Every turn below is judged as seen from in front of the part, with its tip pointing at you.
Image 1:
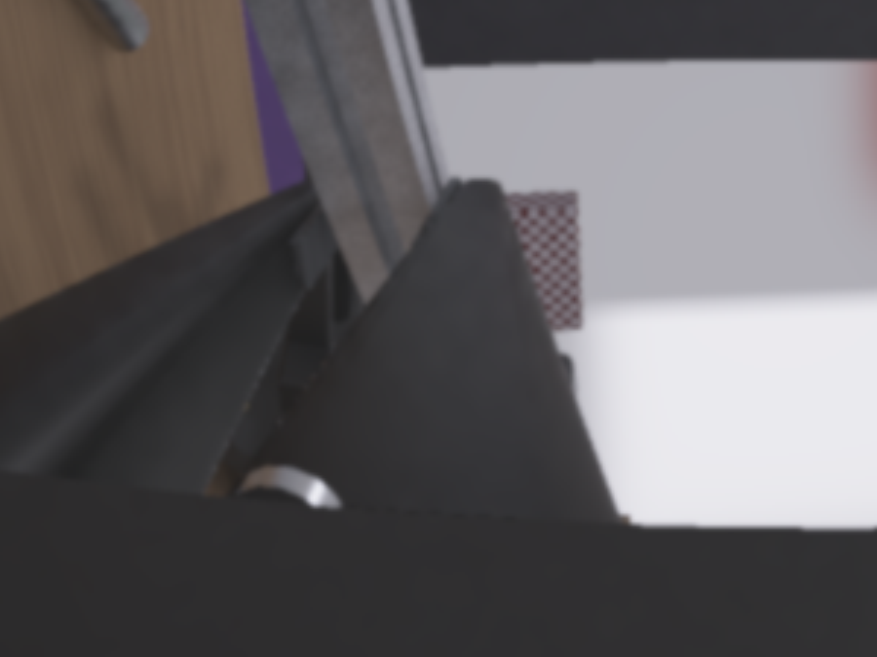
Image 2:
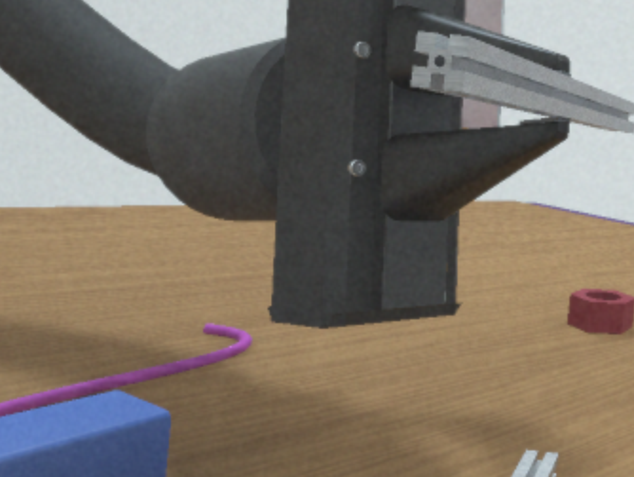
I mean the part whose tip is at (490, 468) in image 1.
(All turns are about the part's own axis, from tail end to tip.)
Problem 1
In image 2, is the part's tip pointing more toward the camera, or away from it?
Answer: Toward
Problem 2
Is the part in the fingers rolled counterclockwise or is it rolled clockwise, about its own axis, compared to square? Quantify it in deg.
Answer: Clockwise, 7 degrees
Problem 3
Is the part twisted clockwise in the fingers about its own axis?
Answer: Yes
